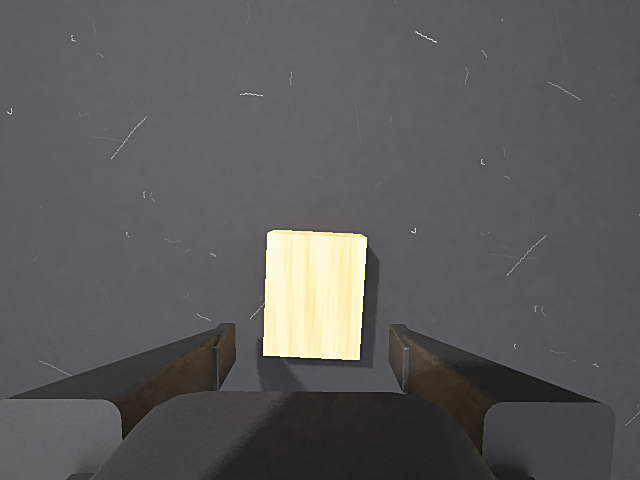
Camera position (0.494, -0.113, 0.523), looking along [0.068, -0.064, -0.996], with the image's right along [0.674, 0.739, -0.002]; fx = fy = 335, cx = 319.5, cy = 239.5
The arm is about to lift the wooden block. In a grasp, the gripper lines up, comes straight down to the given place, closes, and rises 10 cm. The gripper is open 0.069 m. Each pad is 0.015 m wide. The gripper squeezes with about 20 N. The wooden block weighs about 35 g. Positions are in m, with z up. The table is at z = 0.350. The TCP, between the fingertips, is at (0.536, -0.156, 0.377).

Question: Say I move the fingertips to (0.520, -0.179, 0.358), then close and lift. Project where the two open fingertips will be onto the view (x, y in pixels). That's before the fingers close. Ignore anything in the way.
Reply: (191, 333) and (327, 333)

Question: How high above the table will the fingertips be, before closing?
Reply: 0.008 m

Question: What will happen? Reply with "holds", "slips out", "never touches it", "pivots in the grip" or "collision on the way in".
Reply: collision on the way in

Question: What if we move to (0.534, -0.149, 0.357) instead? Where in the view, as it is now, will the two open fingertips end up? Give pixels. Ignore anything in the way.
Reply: (252, 313) and (388, 313)

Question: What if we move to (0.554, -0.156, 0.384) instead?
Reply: (260, 378) and (419, 379)

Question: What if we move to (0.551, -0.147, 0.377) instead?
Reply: (272, 351) and (424, 352)

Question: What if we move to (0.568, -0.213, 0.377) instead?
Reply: (195, 470) and (342, 471)
